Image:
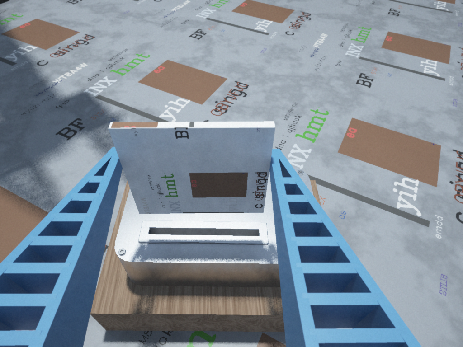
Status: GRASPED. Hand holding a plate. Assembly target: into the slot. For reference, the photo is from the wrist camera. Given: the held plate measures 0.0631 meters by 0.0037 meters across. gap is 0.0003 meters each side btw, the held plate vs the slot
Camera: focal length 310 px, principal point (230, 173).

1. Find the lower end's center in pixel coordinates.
(201, 210)

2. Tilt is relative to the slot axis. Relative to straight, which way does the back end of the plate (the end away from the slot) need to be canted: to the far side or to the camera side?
Camera side

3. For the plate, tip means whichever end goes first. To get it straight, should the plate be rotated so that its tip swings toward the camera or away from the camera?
Away from the camera

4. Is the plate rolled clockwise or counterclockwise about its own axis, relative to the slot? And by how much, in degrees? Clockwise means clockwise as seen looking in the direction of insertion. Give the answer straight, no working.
1 degree counterclockwise

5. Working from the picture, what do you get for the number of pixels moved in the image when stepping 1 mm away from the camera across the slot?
1.5

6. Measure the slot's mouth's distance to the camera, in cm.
18.3 cm

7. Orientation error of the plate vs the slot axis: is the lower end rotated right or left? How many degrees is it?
1 degree right

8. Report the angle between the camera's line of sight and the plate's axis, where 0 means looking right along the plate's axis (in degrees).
36

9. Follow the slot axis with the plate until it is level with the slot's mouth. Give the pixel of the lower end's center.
(203, 235)

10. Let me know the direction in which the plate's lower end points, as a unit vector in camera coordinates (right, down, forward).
[0.00, 0.68, 0.74]

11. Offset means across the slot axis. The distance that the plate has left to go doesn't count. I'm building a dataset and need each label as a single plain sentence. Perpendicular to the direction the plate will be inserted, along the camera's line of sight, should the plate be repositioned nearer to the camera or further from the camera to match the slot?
It should be repositioned further from the camera.

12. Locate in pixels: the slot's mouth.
(204, 231)

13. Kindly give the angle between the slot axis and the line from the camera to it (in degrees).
31

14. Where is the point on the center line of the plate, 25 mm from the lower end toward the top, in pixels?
(198, 178)

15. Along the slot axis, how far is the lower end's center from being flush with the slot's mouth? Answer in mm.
25 mm
